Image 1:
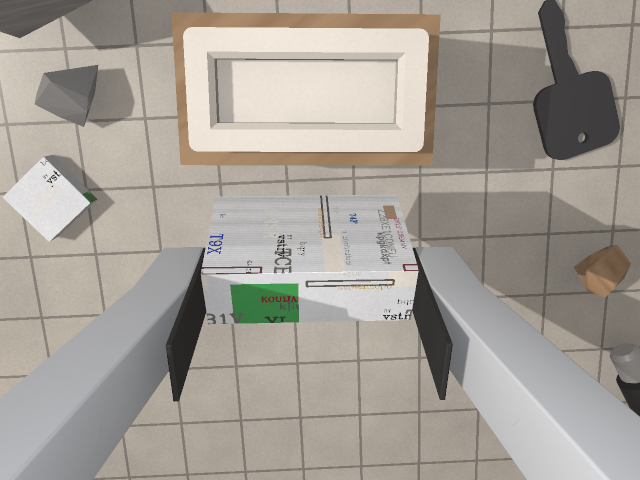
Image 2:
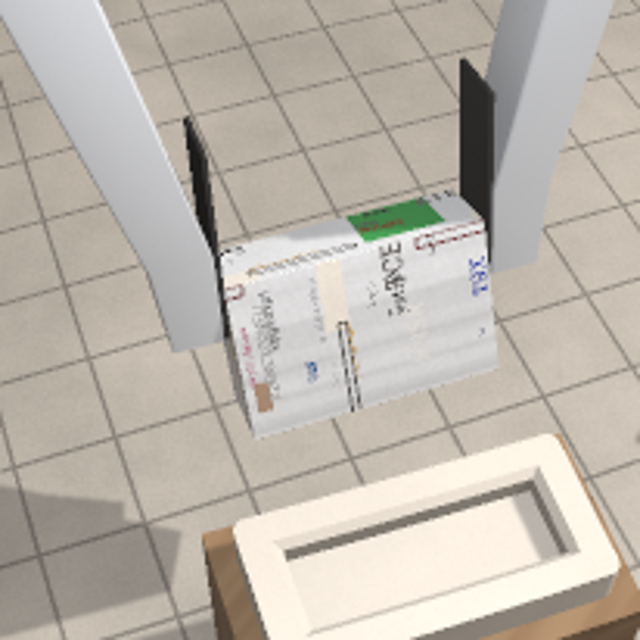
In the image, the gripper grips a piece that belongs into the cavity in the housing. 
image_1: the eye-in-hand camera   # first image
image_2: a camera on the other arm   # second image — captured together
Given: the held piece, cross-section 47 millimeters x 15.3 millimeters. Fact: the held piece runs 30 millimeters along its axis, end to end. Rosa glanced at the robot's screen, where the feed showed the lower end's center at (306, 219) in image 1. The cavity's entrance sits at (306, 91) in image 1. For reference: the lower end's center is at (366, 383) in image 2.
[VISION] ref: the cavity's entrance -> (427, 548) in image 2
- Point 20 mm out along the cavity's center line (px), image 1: (306, 90)
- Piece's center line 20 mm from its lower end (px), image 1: (309, 267)
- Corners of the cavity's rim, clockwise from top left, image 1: (213, 58), (399, 59), (396, 123), (216, 123)
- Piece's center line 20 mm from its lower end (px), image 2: (351, 289)
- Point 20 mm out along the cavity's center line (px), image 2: (435, 487)
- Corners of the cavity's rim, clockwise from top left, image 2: (282, 546), (533, 474), (569, 547), (311, 626)
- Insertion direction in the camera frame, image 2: [-0.01, 0.62, 0.78]
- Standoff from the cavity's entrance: 6 mm
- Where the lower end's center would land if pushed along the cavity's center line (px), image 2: (365, 402)
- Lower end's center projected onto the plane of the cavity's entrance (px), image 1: (306, 214)
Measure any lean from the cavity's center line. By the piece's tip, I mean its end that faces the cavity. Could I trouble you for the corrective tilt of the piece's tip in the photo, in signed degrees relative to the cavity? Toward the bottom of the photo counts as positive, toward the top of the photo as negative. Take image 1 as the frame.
+23°
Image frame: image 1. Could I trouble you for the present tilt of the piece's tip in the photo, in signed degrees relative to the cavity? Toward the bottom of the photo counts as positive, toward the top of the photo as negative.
-23°
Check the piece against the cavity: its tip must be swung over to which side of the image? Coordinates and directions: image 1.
Right
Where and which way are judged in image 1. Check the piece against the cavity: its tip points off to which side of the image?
Left
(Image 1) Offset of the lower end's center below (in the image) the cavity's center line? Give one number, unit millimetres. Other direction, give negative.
33
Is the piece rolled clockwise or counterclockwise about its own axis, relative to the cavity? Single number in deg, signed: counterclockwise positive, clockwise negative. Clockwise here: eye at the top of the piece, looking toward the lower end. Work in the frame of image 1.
0
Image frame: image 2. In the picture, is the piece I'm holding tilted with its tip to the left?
No
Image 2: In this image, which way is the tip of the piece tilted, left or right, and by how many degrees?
Right, 11 degrees
